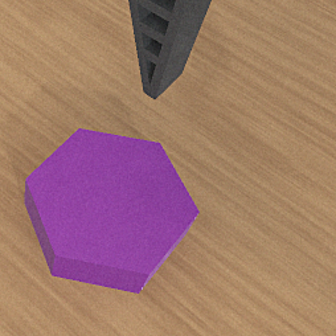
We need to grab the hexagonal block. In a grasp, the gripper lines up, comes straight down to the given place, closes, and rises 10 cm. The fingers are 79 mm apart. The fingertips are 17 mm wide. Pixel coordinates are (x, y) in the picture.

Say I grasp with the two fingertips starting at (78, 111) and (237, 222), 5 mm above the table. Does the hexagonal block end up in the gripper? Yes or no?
No
